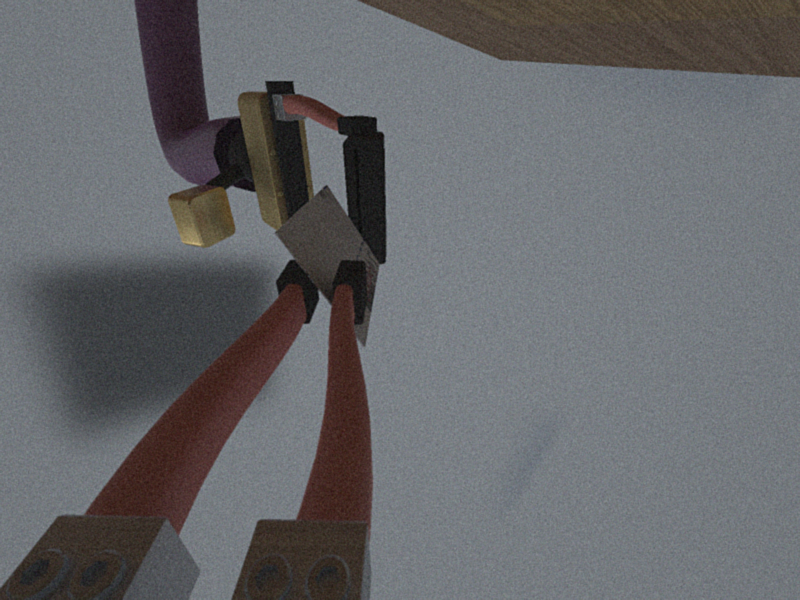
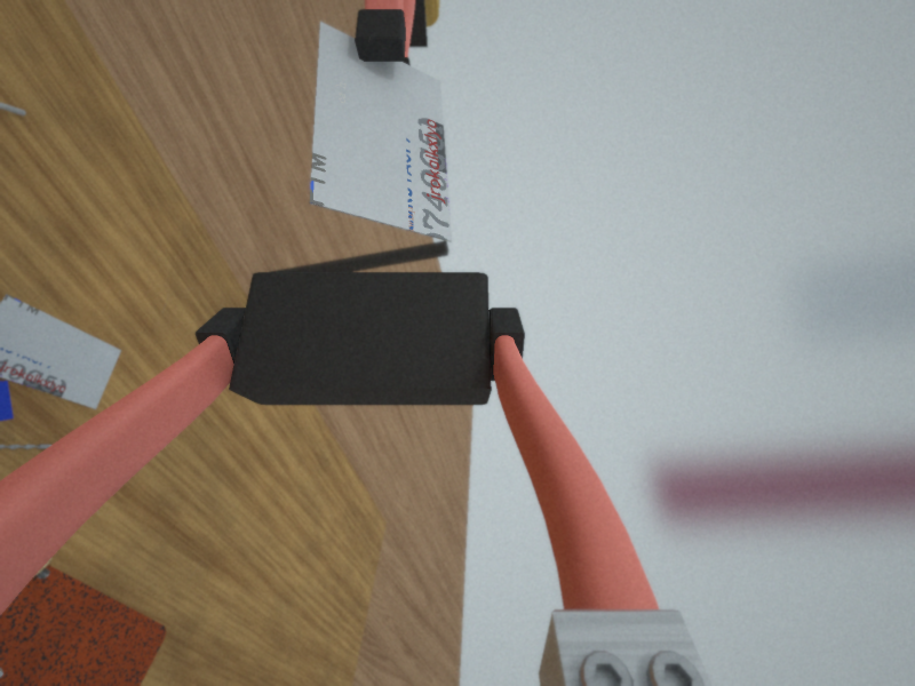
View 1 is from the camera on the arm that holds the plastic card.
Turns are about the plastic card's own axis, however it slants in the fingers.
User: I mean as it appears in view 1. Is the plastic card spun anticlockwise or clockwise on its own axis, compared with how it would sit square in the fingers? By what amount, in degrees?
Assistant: anticlockwise, 31.4°
